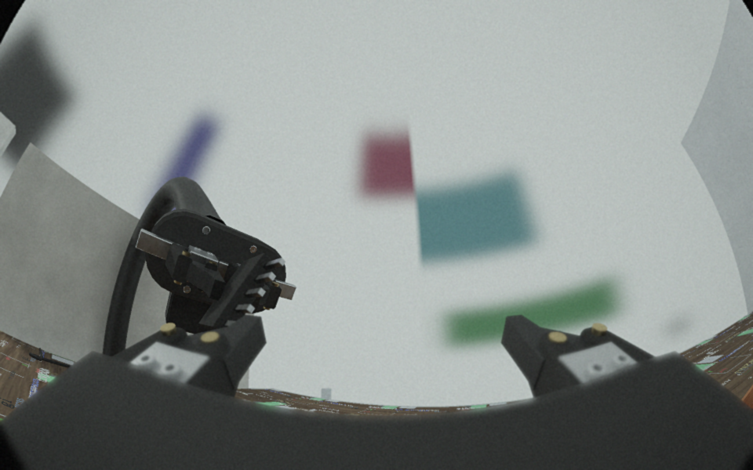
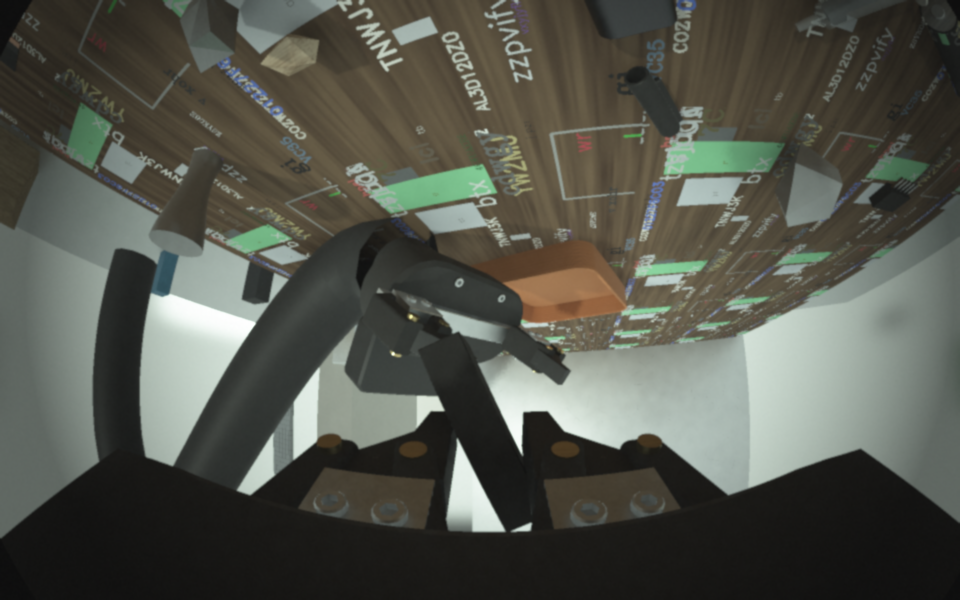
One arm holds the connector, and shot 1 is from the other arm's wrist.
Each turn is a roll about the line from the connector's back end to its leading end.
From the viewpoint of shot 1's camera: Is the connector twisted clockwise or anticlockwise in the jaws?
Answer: Clockwise

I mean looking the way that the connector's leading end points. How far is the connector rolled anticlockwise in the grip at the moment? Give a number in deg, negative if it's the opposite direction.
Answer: +25.1

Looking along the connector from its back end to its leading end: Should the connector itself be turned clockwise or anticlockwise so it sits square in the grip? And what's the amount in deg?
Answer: 25.1° clockwise

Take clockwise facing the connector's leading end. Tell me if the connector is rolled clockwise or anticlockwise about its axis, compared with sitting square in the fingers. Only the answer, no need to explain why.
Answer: Clockwise
